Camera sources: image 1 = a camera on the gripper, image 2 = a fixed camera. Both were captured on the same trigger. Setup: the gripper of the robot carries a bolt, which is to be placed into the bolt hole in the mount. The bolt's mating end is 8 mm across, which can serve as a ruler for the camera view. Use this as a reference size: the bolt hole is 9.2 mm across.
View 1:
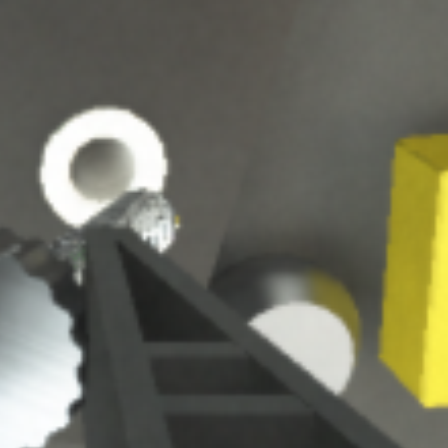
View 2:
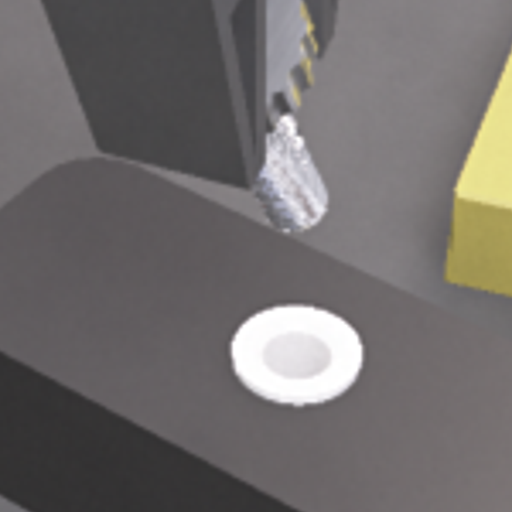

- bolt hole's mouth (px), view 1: [104, 171]
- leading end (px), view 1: [145, 220]
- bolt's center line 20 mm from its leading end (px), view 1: [82, 269]
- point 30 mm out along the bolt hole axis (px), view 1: [155, 248]
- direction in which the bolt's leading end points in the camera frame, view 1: [0.42, -0.32, 0.85]
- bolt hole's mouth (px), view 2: [297, 350]
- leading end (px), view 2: [295, 202]
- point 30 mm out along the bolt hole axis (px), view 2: [308, 166]
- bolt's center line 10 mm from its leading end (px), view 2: [279, 171]
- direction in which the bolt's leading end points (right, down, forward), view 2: [0.26, 0.22, 0.94]
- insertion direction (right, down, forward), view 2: [0.01, 0.67, 0.75]
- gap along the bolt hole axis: 24.0 mm
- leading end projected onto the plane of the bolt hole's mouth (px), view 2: [287, 347]
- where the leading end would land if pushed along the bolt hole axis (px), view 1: [104, 161]

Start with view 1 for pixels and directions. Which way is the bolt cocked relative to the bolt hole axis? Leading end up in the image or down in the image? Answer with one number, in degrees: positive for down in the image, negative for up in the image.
3

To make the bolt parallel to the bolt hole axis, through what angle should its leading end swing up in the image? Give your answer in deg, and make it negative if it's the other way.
3

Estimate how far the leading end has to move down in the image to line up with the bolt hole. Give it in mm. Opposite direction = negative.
1.3

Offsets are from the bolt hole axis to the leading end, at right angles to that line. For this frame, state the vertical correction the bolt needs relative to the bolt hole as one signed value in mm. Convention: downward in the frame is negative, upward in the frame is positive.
-1.3 mm
